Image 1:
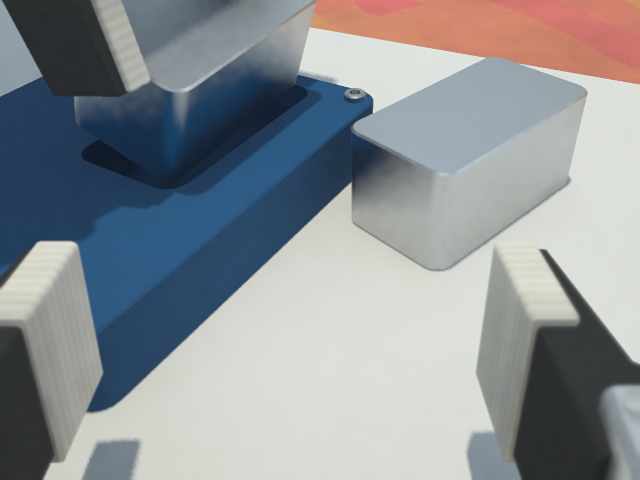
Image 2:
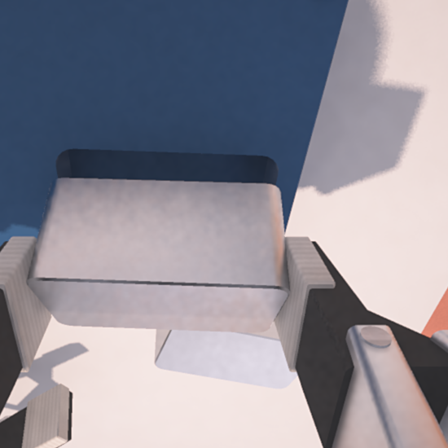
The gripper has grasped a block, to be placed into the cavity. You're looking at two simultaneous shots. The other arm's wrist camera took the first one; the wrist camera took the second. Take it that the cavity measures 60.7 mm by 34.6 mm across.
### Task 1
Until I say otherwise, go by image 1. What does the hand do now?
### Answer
Swing the block's tail end 12 degrees to the left and 15 degrees further from the camera, pivoting on its leading end. Twist it 2 degrees clockwise, as seen from its tail end. Then guide it straight in.
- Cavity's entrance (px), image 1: (201, 120)
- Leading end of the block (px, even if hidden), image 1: (194, 98)
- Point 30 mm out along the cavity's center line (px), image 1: (183, 10)
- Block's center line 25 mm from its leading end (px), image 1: (203, 17)
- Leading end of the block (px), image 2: (166, 215)
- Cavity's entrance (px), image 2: (166, 205)
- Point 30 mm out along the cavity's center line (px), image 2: (163, 280)
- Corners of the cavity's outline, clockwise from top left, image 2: (52, 147), (282, 156), (260, 251), (70, 246)
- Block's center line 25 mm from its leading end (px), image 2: (160, 299)
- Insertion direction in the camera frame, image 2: [0.00, -0.65, 0.76]
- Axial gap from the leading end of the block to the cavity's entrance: 6 mm
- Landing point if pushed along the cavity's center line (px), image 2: (167, 201)
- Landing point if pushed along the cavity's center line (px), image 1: (198, 119)

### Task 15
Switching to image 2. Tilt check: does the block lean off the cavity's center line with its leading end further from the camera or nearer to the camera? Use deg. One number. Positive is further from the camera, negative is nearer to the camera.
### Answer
-19

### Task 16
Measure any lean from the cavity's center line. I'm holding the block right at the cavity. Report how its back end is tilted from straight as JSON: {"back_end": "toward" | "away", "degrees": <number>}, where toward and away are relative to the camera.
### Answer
{"back_end": "away", "degrees": 19}

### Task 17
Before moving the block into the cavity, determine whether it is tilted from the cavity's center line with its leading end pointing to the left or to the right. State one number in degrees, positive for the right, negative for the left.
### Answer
1

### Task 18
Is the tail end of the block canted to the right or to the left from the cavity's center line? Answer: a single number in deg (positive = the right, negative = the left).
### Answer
-1
